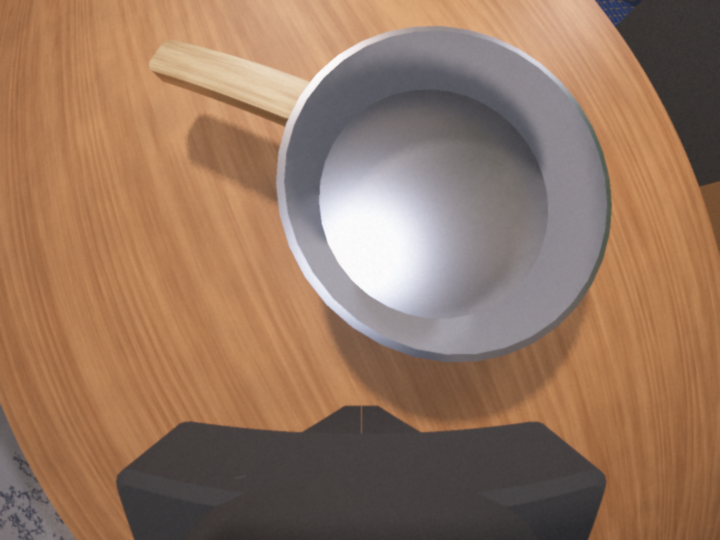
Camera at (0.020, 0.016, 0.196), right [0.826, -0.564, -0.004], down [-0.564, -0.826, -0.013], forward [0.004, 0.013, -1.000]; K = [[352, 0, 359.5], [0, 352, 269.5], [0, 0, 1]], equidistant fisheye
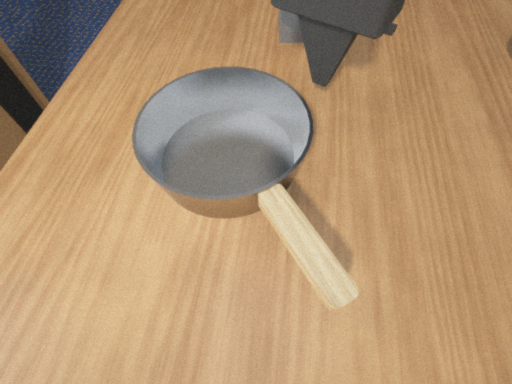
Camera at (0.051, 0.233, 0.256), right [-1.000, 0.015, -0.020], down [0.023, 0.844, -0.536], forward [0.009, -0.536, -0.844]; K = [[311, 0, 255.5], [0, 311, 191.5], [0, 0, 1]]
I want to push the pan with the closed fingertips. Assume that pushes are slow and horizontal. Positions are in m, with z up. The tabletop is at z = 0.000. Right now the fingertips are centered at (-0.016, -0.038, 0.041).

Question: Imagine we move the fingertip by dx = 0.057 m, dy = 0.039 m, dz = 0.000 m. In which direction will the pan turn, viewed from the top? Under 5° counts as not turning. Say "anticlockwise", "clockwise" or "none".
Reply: none
